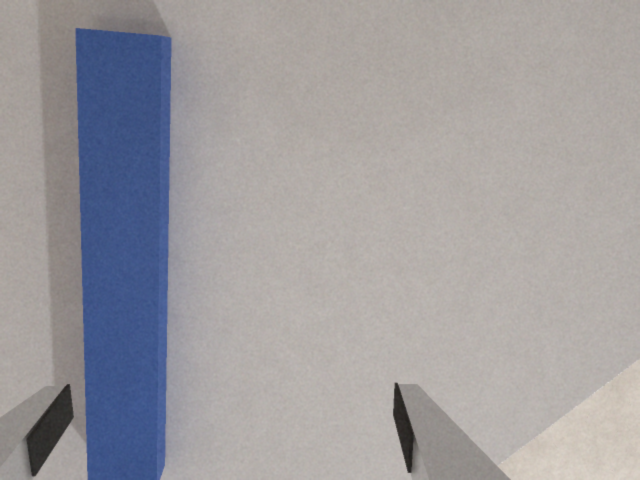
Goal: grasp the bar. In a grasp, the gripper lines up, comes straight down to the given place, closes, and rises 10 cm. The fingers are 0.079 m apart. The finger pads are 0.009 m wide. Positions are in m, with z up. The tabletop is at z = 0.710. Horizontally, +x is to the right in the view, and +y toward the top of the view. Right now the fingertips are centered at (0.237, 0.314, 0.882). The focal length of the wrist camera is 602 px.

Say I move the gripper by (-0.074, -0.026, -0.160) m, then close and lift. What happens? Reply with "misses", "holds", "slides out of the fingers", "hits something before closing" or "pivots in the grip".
holds

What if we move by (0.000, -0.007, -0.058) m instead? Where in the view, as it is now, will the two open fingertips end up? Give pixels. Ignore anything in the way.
(137, 326) and (368, 325)

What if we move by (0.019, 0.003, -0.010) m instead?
(158, 367) and (460, 366)
